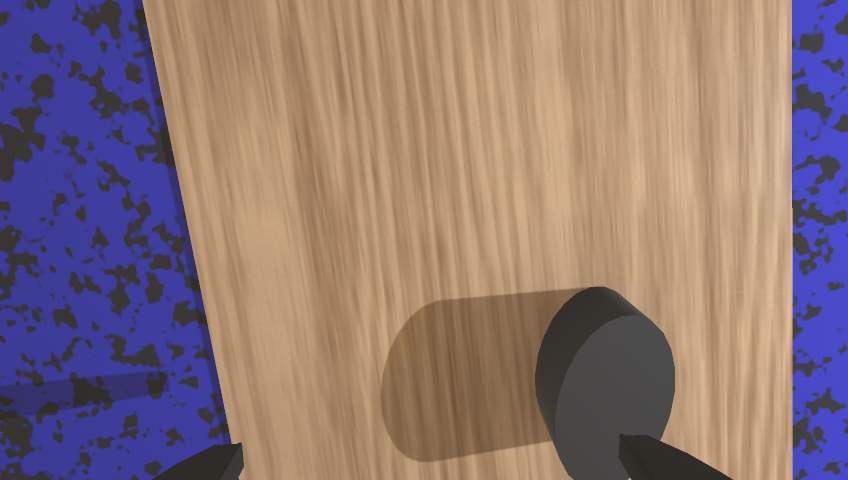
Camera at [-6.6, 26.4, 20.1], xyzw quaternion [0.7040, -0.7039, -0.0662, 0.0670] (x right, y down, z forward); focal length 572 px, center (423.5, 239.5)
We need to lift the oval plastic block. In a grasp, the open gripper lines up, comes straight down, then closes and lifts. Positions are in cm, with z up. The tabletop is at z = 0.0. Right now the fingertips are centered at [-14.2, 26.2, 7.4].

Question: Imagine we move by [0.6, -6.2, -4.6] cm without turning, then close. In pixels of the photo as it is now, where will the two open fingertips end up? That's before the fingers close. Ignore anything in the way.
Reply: [480, 356] and [765, 349]

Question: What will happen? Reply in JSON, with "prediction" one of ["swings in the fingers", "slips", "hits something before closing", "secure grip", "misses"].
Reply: {"prediction": "secure grip"}

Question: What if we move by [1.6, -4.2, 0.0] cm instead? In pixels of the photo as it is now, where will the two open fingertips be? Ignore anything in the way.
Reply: [417, 394] and [801, 385]

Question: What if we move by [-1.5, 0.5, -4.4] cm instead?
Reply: [273, 421] and [554, 414]

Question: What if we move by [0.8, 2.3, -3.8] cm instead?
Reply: [203, 362] and [501, 355]
